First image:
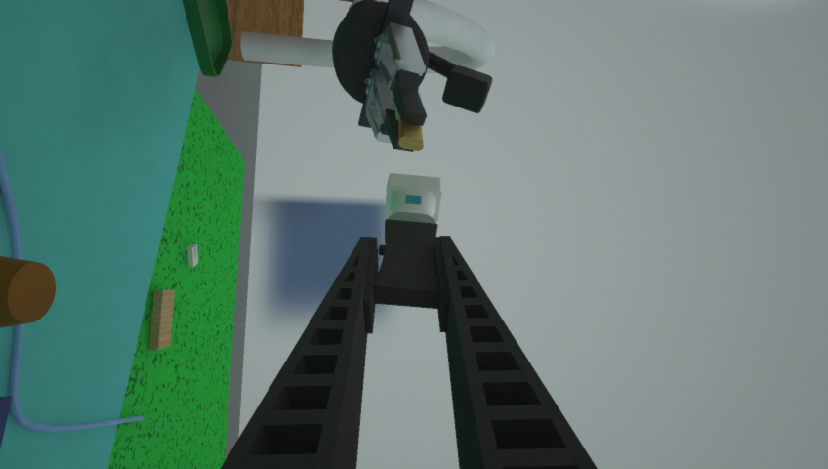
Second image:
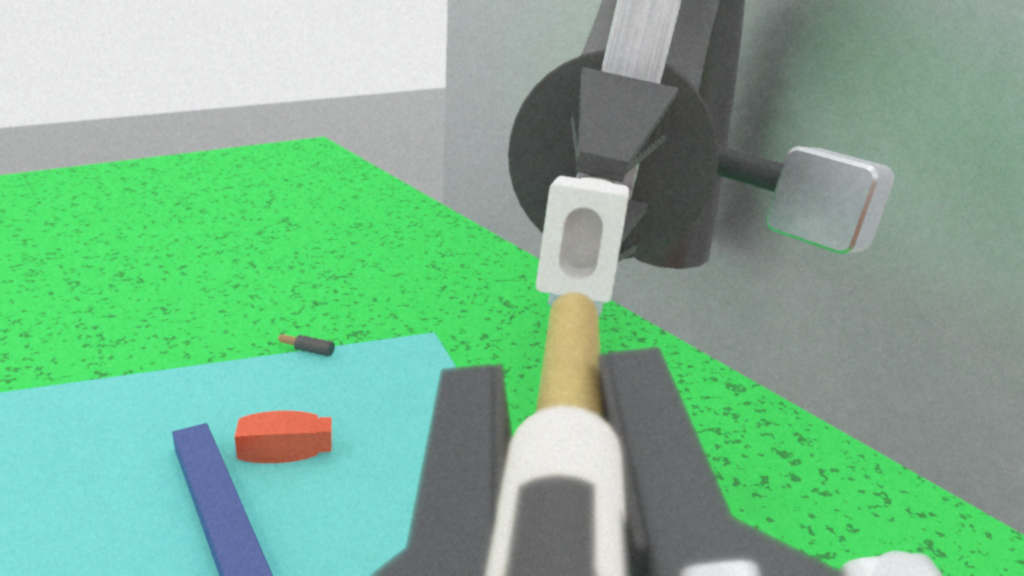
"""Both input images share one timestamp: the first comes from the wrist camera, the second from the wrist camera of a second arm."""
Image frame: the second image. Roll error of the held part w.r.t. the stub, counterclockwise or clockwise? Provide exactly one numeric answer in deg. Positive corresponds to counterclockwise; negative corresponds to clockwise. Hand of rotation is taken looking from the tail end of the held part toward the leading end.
12

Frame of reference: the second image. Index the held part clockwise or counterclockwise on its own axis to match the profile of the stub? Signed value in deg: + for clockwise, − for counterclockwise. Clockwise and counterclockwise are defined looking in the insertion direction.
12

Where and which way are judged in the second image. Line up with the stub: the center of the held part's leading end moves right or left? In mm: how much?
0 mm

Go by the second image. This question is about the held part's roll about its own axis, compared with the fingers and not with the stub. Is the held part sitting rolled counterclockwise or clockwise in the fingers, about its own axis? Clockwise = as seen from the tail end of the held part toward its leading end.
clockwise

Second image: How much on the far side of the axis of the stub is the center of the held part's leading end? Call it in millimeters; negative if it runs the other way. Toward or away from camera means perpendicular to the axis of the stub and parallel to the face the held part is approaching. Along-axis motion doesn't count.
0

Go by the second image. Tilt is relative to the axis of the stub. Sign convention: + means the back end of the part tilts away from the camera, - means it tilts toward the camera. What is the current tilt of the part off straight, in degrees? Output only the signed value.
+4

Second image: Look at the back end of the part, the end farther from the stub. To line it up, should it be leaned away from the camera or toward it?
Toward it

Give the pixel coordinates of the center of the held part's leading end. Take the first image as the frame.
(413, 191)

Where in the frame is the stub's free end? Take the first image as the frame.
(411, 144)

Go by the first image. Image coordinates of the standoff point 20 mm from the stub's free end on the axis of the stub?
(411, 159)

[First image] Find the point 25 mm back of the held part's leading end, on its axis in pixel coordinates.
(411, 217)

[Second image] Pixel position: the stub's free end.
(575, 337)

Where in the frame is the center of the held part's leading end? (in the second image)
(580, 244)

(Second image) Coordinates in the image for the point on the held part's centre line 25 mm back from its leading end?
(588, 224)

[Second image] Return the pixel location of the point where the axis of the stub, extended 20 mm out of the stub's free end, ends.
(577, 296)

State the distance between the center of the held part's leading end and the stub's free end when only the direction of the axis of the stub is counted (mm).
54

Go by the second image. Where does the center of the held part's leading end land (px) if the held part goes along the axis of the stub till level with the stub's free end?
(575, 335)

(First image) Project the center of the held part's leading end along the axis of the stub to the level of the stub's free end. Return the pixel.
(411, 144)

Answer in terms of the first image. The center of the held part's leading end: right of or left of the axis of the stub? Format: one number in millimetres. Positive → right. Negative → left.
0
